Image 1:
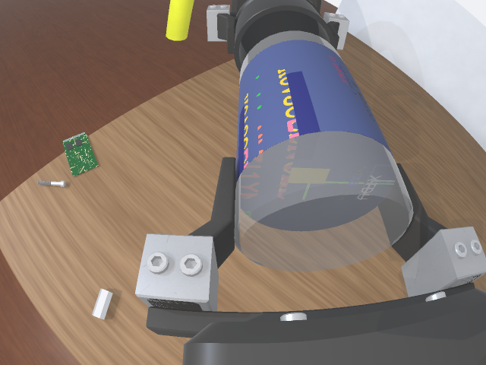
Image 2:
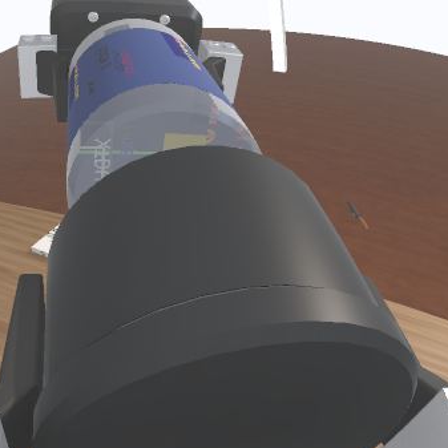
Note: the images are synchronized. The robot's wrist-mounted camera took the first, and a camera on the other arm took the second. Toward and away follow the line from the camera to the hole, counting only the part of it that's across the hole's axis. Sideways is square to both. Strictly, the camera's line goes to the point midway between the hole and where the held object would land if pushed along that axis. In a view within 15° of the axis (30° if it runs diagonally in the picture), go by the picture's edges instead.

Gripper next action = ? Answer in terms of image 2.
It's lined up and straight, so guide it straight in.
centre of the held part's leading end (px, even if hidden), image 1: (292, 77)
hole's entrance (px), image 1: (285, 53)
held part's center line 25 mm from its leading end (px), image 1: (299, 103)
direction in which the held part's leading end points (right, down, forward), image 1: [0.01, -0.79, 0.61]
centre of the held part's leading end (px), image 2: (170, 198)
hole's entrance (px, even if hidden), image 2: (191, 271)
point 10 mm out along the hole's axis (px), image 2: (183, 243)
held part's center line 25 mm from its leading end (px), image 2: (157, 154)
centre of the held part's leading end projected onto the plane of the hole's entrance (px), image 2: (191, 273)
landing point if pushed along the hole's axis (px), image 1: (285, 54)
